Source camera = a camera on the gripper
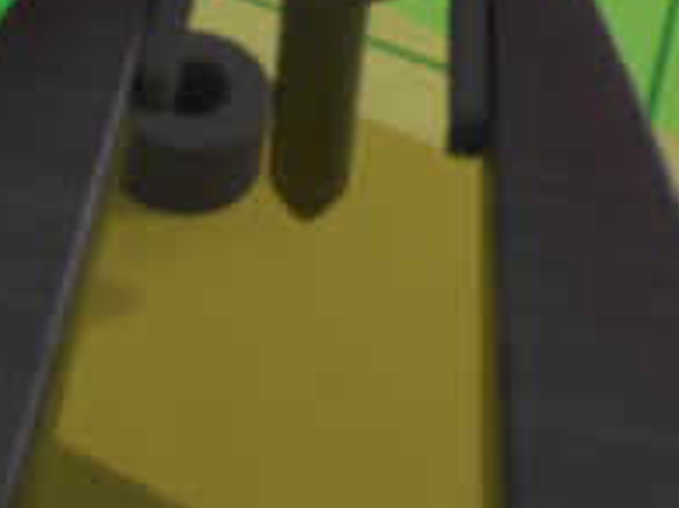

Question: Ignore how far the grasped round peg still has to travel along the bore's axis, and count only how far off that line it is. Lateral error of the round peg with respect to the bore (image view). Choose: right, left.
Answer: Right

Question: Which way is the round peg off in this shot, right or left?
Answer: It's off to the right.

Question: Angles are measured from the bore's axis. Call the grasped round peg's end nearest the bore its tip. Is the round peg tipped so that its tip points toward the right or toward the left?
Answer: Its tip points toward the right.

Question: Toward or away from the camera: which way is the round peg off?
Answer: Toward the camera
